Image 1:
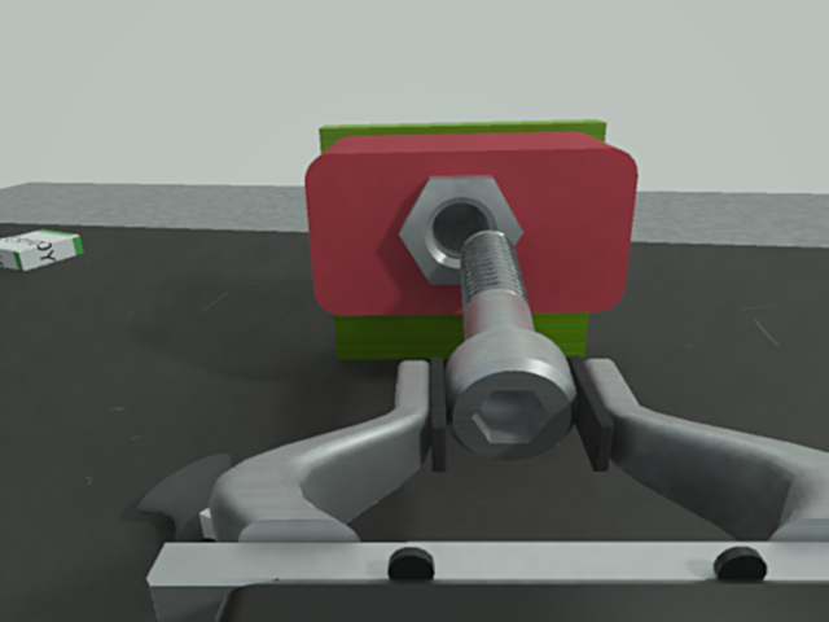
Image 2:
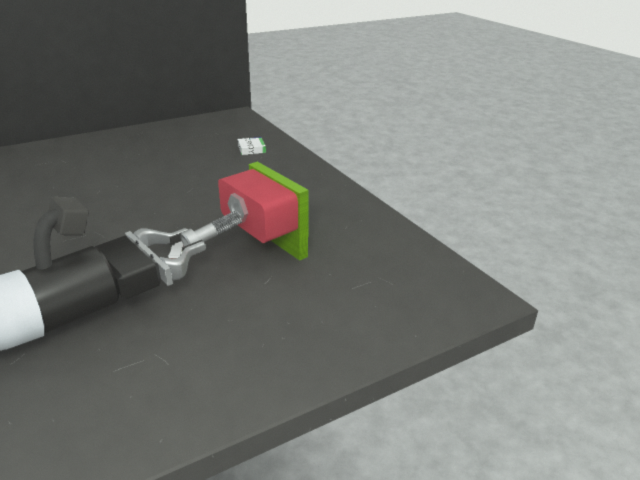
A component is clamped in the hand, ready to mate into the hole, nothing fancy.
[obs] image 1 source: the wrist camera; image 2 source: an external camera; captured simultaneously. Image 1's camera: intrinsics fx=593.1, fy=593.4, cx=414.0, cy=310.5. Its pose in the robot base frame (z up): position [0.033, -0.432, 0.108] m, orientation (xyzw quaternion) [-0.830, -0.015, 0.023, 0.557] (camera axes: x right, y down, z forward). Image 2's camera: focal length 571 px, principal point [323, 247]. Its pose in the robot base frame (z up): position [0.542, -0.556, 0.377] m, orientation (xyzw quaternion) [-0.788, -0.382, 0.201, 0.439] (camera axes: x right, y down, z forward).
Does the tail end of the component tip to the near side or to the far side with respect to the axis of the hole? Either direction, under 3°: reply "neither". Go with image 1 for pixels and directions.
Far side
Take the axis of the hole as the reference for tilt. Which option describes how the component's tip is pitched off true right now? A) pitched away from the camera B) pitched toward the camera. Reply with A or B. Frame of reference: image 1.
B
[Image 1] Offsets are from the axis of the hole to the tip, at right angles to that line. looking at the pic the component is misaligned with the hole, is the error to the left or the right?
to the right
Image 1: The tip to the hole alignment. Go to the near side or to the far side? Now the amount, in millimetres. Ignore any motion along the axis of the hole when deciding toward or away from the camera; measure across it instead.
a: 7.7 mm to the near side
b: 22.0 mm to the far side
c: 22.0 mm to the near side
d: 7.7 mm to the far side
a
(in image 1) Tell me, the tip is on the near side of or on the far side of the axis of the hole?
Far side
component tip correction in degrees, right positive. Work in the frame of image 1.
-3.6
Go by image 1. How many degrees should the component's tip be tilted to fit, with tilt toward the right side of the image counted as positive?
-3.6°
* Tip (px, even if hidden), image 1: [487, 255]
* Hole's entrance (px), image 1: [460, 233]
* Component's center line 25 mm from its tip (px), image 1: [494, 299]
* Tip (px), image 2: [238, 216]
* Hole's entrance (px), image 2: [235, 208]
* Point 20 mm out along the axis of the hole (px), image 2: [220, 214]
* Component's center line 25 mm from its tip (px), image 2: [219, 226]
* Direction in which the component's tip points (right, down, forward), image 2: [0.77, -0.45, 0.45]
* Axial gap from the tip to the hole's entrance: 1.6 mm
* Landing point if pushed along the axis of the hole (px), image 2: [239, 216]
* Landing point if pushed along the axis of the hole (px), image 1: [487, 253]
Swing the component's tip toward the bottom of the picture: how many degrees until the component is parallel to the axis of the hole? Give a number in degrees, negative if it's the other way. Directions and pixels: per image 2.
+6.6
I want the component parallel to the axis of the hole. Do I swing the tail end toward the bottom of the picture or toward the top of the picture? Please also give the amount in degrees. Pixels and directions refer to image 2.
6.6° up
